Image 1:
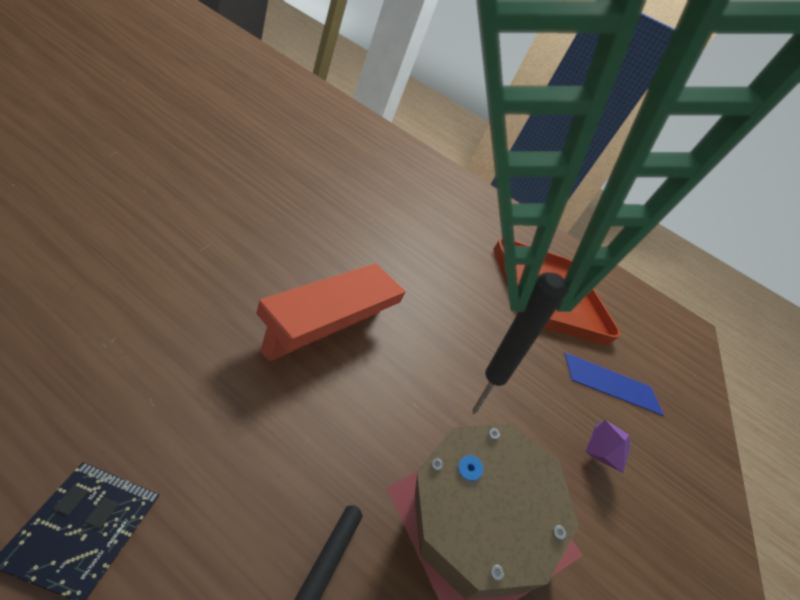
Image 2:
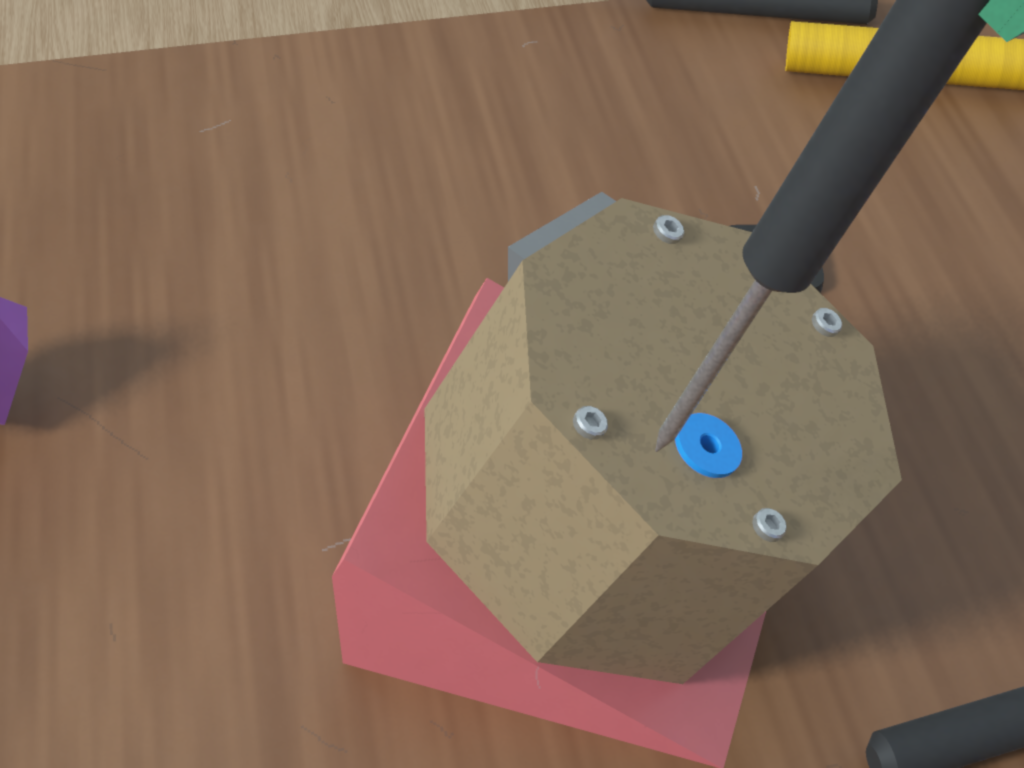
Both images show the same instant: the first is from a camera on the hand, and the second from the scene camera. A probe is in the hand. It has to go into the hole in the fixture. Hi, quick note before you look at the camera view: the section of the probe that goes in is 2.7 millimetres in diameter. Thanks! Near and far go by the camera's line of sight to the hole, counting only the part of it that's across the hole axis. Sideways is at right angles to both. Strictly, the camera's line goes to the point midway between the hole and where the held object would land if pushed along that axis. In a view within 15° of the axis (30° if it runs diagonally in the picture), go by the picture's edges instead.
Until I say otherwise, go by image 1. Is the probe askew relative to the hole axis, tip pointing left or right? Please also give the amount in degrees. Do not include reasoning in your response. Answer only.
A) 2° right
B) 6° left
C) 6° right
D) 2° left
B
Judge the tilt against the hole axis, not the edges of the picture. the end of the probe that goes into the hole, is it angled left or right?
left
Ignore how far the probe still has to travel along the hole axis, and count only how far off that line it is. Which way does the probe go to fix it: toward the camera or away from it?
Toward the camera, 20.3 mm.
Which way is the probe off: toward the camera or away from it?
Away from the camera, 20.3 mm.
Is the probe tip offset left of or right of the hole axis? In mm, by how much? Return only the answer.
Left, 7.7 mm
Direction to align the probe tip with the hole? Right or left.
Right
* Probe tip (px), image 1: x=472, y=414
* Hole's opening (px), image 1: x=470, y=467
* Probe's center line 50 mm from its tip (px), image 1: x=503, y=363
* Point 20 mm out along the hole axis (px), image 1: x=476, y=453
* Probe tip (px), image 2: x=656, y=450
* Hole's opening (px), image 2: x=710, y=443
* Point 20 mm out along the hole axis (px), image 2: x=773, y=375
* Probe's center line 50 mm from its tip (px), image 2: x=810, y=213
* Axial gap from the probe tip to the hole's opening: 12.2 mm
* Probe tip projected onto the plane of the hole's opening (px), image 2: x=620, y=492
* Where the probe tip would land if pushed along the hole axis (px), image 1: x=469, y=423
